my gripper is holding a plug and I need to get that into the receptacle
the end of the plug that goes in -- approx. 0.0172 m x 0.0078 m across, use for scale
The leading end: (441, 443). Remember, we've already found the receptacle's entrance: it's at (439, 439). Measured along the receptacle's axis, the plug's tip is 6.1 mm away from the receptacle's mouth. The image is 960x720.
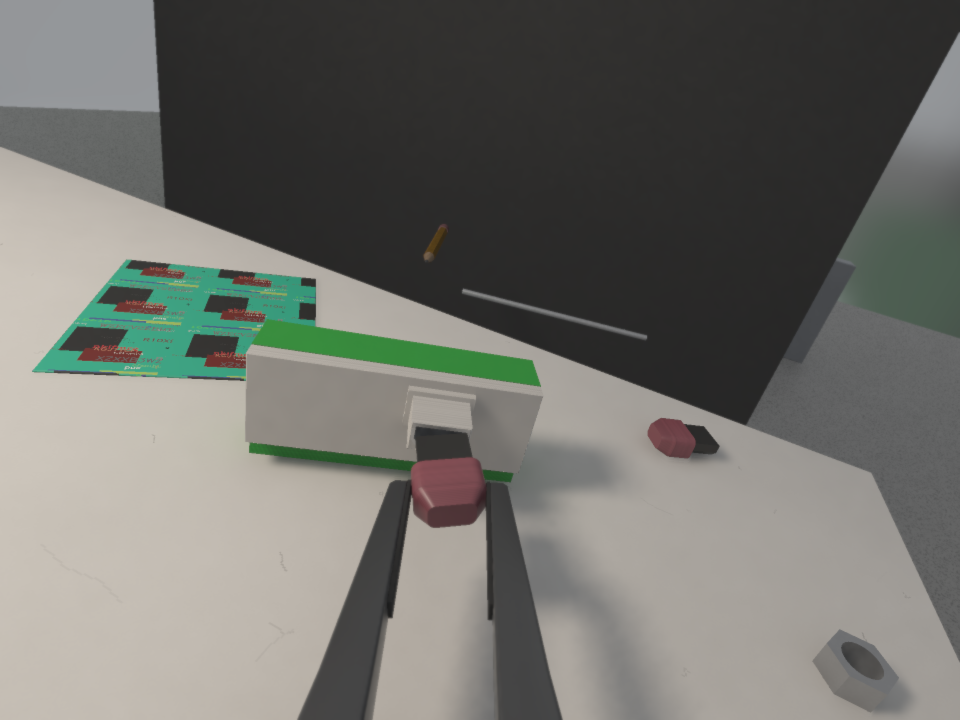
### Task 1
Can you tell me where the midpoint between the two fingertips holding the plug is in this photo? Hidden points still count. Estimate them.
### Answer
(448, 487)
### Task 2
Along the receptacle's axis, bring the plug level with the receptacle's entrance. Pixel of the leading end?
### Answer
(441, 432)
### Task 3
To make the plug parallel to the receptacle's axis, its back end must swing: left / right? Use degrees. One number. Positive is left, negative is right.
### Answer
5
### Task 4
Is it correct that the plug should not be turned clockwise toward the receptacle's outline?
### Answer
No
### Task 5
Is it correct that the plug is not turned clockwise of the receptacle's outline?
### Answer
Yes
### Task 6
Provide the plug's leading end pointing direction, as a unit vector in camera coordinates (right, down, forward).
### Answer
[-0.16, -0.48, 0.86]
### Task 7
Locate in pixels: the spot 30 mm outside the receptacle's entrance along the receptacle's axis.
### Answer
(440, 501)
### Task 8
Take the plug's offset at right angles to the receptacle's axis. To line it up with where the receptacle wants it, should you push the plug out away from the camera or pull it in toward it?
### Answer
Push out
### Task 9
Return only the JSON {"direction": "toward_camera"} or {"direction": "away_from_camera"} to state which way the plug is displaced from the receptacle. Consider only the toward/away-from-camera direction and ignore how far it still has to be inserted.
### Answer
{"direction": "toward_camera"}
